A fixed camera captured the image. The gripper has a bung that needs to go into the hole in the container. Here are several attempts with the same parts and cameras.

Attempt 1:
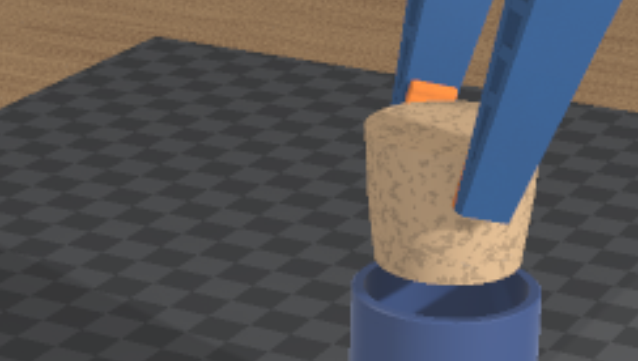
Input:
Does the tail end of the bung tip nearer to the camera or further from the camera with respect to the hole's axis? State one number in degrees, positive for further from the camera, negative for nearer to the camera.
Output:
0
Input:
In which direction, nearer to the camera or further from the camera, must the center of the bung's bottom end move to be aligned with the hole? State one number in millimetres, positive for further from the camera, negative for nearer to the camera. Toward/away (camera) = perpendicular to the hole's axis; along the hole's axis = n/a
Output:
0.0

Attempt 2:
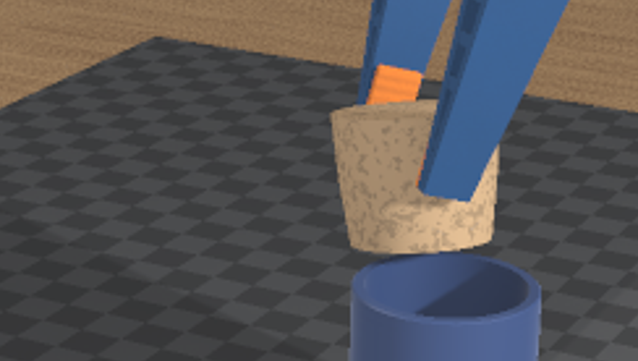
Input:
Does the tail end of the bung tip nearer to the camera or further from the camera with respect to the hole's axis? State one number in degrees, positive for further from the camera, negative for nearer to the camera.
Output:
+11
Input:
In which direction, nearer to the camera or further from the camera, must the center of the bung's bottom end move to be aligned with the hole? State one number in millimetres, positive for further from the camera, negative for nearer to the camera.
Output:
-16.1

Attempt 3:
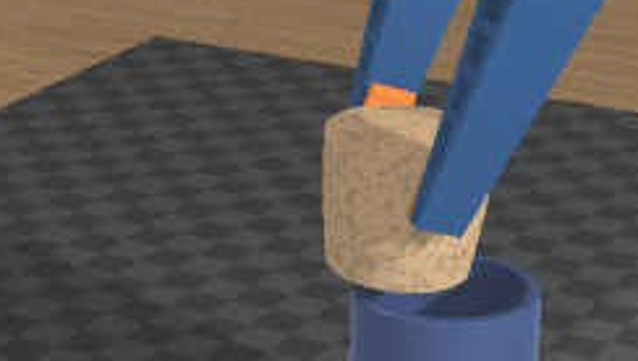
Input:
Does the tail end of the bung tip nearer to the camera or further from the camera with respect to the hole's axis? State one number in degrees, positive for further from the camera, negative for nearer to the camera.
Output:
-2
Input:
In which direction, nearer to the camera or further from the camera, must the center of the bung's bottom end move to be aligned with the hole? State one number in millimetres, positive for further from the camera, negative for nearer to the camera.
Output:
-2.8
